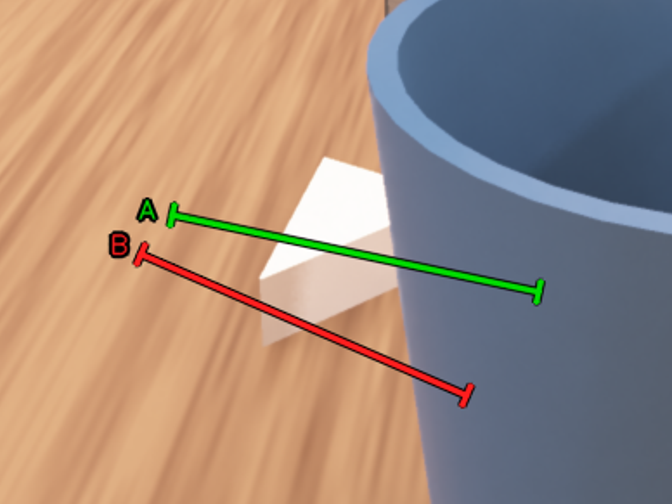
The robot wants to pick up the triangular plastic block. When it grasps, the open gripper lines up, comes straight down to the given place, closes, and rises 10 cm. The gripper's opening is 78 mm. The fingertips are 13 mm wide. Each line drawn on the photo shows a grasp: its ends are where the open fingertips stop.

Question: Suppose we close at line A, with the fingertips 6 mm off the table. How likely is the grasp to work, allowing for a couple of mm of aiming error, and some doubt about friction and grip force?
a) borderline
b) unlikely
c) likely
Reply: c
